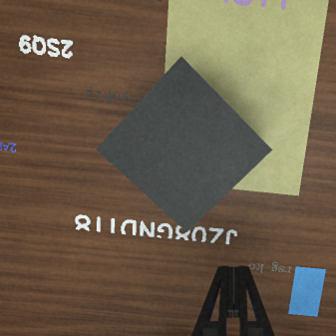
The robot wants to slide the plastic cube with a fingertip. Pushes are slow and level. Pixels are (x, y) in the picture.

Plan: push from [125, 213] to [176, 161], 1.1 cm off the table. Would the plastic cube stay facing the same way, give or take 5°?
Yes.
